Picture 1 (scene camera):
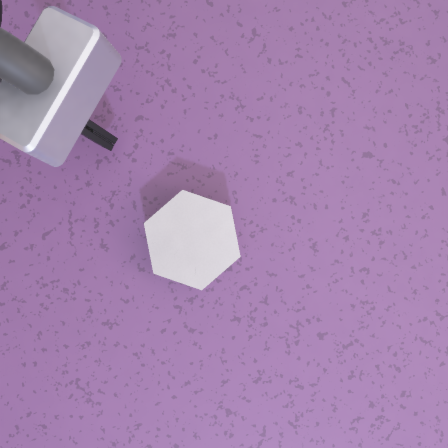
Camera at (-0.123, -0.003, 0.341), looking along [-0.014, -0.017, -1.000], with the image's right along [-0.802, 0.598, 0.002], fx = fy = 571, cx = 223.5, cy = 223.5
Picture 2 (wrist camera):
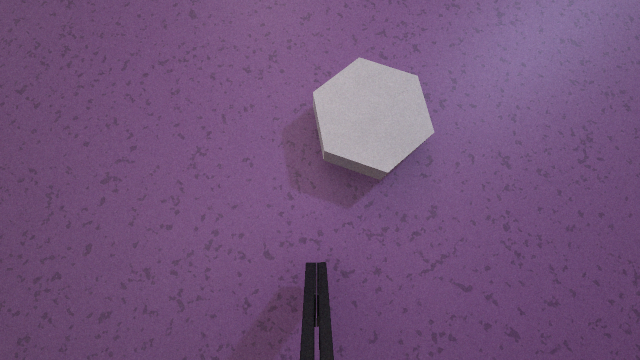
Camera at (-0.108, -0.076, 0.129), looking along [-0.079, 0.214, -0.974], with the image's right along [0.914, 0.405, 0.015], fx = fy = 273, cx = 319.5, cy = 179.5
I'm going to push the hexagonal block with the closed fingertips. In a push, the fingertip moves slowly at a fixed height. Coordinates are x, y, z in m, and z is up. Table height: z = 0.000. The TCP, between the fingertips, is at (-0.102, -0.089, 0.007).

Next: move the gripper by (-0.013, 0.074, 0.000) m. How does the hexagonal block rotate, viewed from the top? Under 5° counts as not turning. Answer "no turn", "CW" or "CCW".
CW

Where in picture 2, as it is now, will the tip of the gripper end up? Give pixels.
(352, 118)

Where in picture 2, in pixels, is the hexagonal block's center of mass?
(369, 118)
